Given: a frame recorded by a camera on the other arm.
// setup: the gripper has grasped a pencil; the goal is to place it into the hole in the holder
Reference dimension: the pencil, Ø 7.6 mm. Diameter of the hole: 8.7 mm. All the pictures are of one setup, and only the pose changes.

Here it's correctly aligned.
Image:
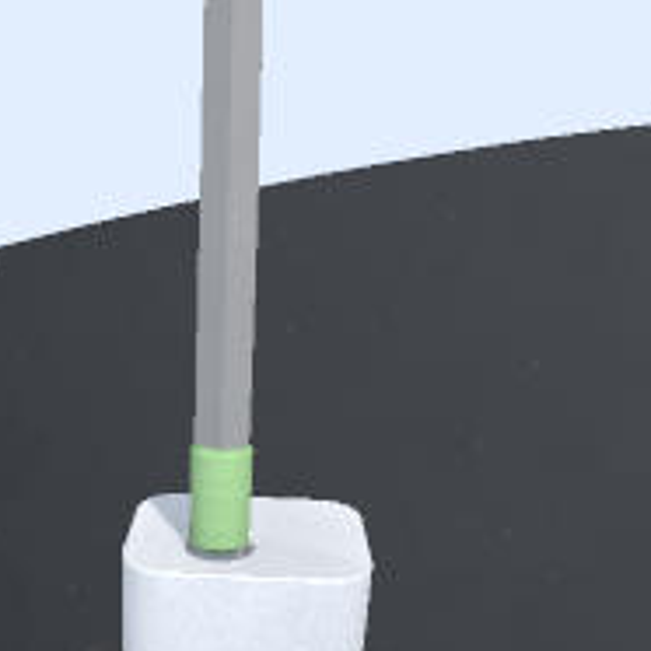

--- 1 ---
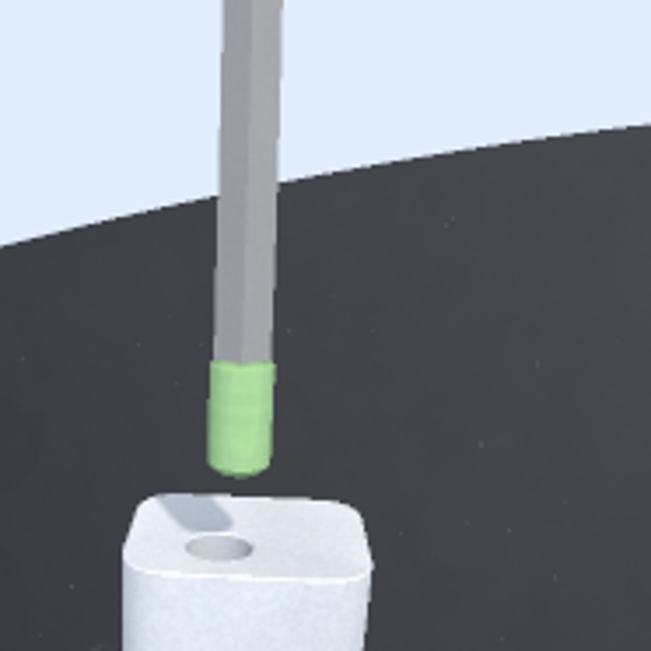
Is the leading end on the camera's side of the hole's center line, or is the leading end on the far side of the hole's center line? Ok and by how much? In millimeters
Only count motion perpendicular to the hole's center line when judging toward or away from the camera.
camera's side, 2.1 mm

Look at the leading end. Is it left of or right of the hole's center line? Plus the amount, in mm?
right, 2.1 mm

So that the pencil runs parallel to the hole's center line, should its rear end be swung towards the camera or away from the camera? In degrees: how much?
0°

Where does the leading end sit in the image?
[238, 469]

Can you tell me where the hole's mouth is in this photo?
[218, 546]

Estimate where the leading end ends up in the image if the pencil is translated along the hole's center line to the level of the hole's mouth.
[235, 553]

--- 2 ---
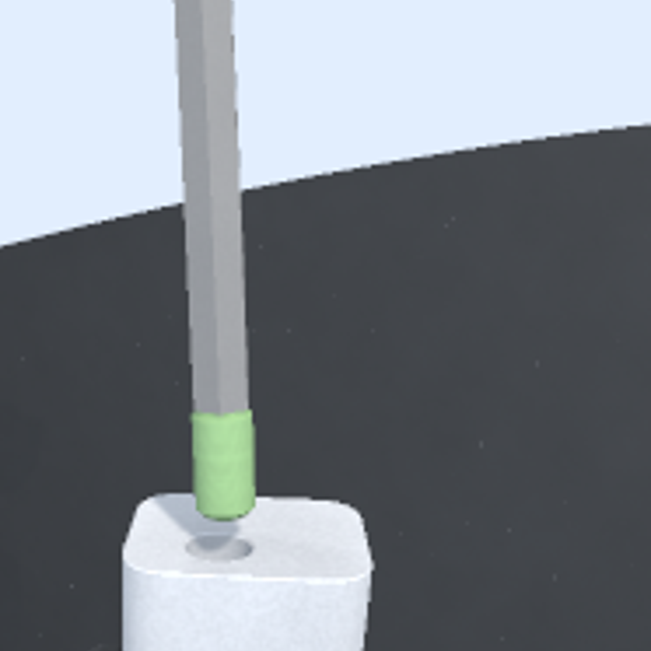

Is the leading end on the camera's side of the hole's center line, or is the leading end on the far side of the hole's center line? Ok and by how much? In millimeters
far side, 1.7 mm

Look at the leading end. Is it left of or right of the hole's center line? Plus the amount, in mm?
right, 0.7 mm

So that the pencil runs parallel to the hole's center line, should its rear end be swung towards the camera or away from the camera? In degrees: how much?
towards, 2°

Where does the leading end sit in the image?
[225, 513]

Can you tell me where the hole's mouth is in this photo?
[218, 546]

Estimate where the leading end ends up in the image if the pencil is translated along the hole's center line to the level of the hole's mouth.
[224, 540]

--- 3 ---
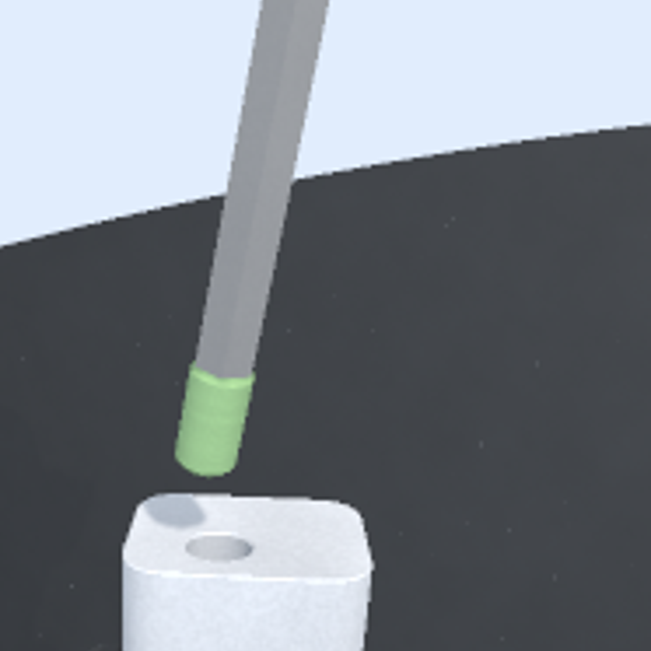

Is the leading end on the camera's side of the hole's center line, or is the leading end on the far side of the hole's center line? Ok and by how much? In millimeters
far side, 0.7 mm

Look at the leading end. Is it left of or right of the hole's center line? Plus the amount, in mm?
left, 2.2 mm

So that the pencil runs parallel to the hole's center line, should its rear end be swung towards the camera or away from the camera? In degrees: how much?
away, 13°

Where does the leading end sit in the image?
[204, 464]

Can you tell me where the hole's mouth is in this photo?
[218, 546]

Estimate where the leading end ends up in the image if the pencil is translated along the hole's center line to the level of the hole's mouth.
[202, 543]

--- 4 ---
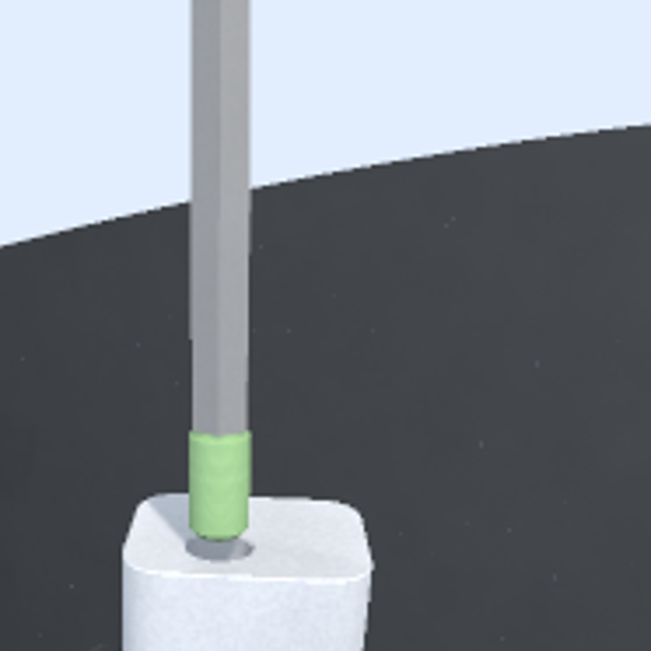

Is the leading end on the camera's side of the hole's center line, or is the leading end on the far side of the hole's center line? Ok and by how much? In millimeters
0.0 mm

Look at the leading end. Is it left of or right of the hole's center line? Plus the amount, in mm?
left, 0.1 mm

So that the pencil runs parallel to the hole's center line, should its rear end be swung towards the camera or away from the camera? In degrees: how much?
0°

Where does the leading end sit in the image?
[218, 532]

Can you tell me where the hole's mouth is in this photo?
[218, 546]

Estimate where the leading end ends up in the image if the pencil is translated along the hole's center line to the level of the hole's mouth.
[218, 545]

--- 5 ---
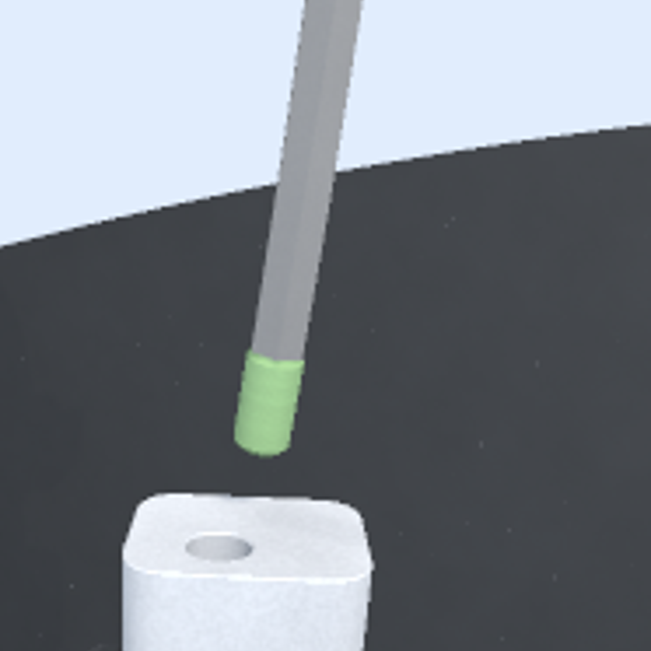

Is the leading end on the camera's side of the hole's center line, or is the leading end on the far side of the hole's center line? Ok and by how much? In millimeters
far side, 12.0 mm

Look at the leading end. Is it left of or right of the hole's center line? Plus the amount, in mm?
right, 4.9 mm

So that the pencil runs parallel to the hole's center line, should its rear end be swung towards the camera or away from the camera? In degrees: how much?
away, 8°

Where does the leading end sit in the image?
[260, 446]

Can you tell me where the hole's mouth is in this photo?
[218, 546]

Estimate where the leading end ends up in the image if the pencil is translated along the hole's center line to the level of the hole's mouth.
[257, 512]

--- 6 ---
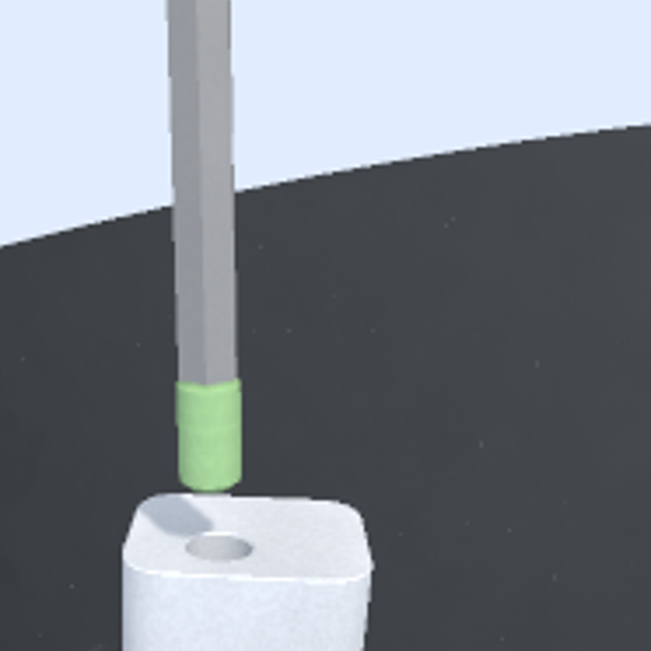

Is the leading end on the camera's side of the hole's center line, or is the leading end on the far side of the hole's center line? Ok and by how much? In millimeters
camera's side, 1.2 mm

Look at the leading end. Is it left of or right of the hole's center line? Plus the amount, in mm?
left, 1.3 mm

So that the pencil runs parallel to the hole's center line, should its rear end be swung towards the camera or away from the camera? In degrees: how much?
away, 5°

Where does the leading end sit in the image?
[210, 483]

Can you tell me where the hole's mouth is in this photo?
[218, 546]

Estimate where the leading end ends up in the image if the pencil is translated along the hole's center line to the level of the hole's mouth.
[208, 549]
